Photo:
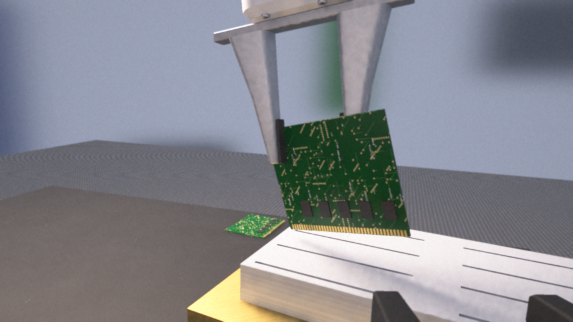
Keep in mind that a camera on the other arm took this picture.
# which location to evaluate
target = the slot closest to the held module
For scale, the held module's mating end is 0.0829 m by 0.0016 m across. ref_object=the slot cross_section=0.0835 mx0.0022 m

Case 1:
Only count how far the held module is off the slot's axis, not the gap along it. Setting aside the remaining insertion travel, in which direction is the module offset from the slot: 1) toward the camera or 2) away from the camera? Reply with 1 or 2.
2
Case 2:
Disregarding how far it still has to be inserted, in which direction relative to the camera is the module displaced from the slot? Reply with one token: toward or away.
away
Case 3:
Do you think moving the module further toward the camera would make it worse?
No
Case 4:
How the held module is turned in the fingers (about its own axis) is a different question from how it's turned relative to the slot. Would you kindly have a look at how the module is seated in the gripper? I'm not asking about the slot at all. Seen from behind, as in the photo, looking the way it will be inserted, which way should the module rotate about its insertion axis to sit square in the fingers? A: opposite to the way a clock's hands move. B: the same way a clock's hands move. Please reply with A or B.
A
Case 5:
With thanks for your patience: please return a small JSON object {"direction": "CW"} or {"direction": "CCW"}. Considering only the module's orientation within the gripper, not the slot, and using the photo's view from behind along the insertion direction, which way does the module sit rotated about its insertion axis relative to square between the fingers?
{"direction": "CW"}
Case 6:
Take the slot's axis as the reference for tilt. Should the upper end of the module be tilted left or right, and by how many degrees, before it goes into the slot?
Right, 16 degrees
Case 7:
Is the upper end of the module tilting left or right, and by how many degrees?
Left, 16 degrees
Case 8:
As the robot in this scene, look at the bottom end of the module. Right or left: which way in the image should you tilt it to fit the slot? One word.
left
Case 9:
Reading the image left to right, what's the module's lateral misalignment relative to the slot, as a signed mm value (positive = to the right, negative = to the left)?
+1.4 mm
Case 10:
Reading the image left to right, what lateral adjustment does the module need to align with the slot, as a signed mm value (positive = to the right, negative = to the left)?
-1.4 mm
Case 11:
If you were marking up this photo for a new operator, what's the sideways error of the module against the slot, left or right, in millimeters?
Right, 1.4 mm
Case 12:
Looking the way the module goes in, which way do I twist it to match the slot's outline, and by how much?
Counterclockwise, 14°
